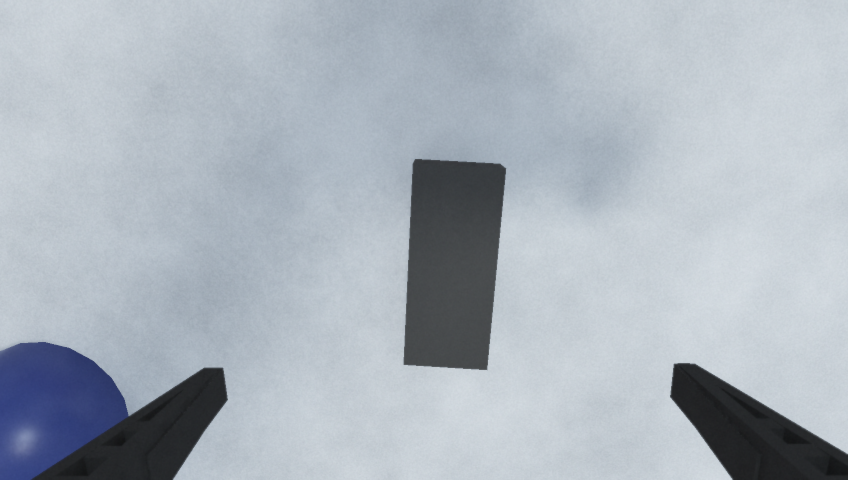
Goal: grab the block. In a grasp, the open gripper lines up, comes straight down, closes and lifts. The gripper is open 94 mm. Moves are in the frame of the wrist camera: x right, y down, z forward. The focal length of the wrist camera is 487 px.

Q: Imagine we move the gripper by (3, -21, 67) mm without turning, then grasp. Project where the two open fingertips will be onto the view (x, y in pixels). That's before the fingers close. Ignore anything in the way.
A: (312, 266) and (582, 262)

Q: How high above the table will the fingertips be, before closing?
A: 16 mm

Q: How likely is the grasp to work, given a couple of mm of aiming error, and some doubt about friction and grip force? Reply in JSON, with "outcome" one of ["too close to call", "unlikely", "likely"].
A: {"outcome": "too close to call"}
